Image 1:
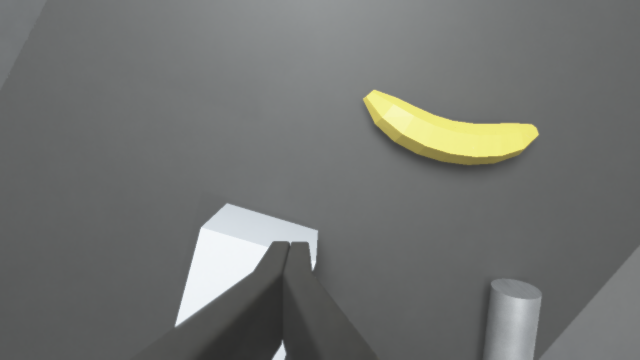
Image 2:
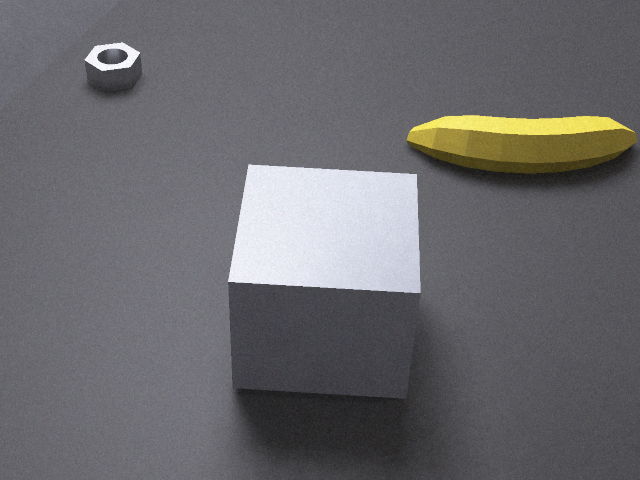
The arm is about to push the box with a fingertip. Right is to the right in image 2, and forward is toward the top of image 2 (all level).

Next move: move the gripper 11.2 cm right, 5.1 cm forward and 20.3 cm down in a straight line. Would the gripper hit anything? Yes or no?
Yes
